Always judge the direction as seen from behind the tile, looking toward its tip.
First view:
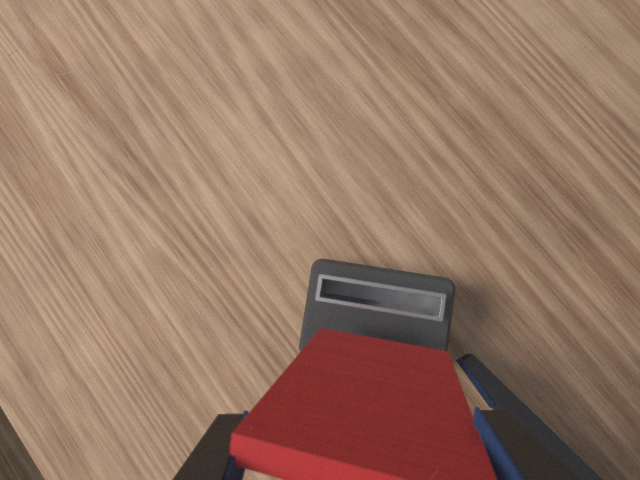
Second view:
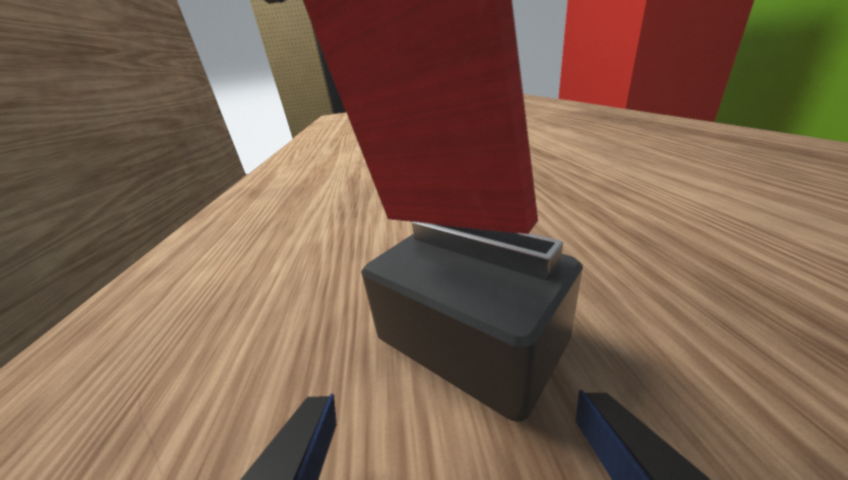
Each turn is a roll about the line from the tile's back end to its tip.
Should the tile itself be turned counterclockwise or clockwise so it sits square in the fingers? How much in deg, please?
counterclockwise, 8°

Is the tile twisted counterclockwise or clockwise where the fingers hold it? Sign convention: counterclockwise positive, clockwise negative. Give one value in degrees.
-8

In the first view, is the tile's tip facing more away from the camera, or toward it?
away
